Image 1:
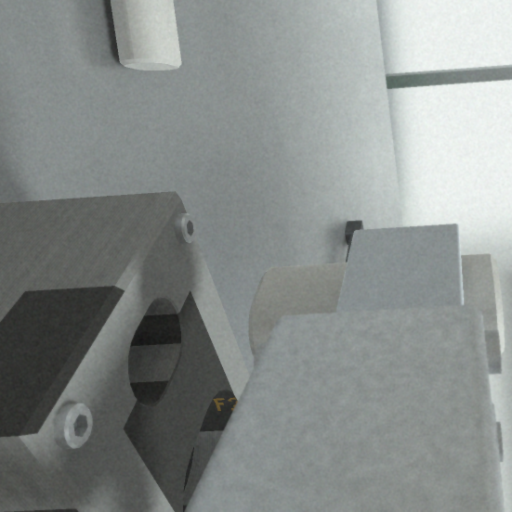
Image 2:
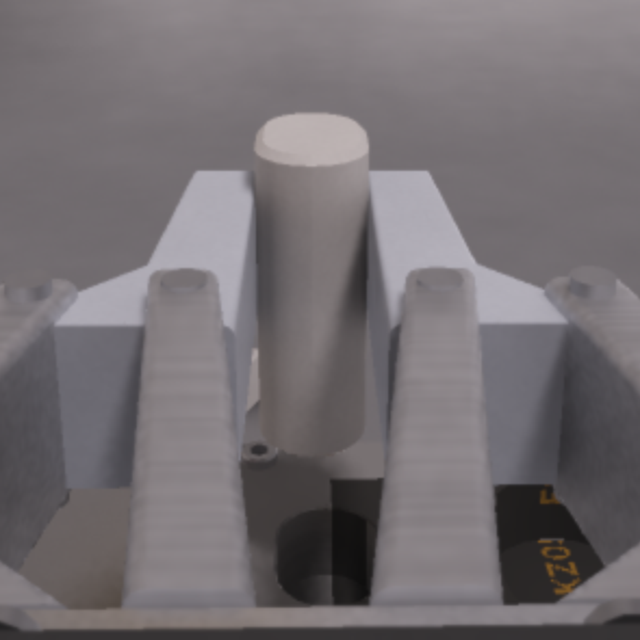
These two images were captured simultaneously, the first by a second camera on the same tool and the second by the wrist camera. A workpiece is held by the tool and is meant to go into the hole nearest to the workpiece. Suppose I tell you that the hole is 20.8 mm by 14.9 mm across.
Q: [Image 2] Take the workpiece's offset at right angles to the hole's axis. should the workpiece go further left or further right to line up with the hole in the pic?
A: further right
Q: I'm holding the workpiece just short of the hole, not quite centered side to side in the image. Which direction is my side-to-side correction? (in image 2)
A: Rightward.
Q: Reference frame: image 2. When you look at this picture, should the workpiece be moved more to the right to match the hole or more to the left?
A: right
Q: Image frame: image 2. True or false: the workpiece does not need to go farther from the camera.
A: True
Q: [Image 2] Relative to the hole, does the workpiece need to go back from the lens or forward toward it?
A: Forward toward the lens, 4.4 mm.
